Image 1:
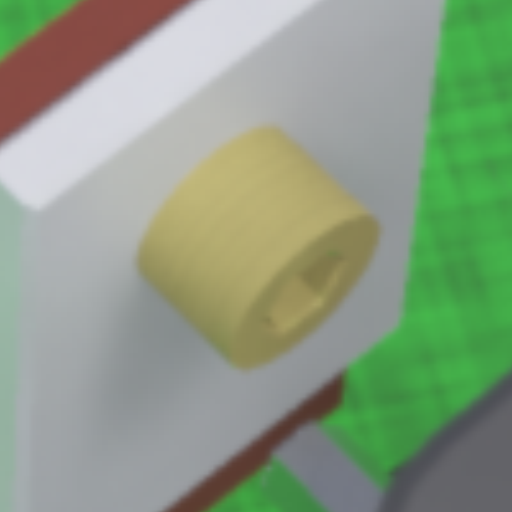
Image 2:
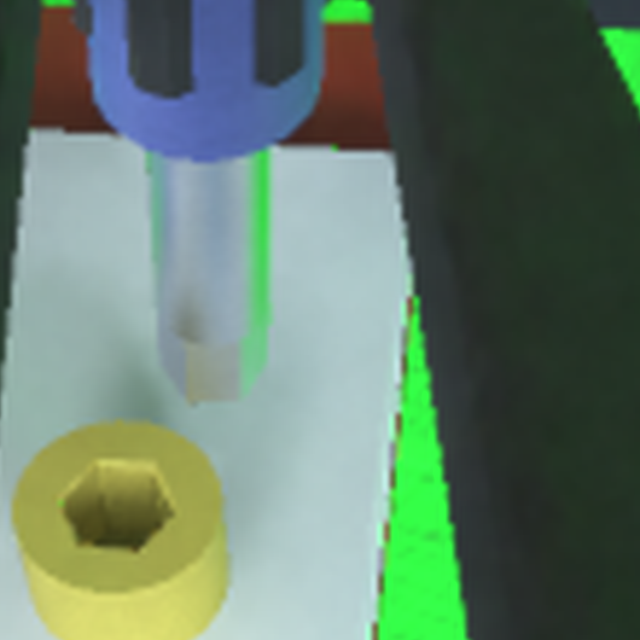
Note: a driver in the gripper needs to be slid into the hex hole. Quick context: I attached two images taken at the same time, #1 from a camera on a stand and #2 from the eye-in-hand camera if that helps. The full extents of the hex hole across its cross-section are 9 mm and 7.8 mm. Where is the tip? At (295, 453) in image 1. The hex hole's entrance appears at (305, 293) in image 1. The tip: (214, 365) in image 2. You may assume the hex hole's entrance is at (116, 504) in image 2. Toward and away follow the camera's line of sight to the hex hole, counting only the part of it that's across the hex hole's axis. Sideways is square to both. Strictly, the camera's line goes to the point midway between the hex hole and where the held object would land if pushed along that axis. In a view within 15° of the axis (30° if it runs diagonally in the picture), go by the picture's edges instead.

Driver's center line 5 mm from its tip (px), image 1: (334, 494)
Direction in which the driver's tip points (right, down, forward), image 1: [-0.60, -0.60, 0.53]
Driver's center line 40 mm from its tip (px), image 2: (205, 42)
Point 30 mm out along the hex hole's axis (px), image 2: (77, 268)
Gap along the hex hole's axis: 6.9 mm
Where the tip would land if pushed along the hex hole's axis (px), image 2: (218, 415)
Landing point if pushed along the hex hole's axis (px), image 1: (239, 397)

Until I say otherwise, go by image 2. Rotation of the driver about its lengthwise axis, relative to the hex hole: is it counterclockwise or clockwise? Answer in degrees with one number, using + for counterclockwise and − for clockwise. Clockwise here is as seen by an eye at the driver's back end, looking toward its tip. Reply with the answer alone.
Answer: 9.3

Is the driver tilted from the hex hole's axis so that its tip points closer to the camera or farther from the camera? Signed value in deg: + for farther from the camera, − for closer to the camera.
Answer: 5.9

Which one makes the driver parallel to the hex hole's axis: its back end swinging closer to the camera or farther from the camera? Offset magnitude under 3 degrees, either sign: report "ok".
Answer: Farther

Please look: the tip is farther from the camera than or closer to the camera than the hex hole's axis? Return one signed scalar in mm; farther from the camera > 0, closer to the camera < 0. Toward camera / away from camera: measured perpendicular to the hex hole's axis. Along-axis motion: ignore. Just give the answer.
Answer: 7.6

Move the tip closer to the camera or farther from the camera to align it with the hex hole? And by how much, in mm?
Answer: Closer, 7.6 mm

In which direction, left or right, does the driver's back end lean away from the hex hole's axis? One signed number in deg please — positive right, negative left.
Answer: 1.7

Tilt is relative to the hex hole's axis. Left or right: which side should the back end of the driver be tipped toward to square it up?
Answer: Left

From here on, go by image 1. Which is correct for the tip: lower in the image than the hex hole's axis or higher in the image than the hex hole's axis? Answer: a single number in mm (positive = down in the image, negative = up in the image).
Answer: 10.0

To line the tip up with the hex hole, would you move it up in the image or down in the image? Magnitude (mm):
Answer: Up, 10.0 mm
